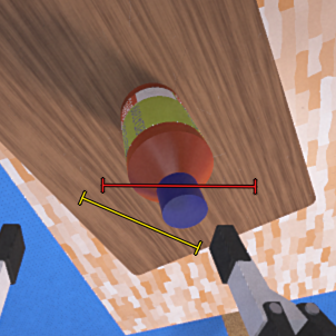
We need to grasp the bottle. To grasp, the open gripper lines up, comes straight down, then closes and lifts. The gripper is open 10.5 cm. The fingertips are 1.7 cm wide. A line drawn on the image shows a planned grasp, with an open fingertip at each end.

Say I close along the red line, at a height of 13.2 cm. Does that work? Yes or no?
Yes
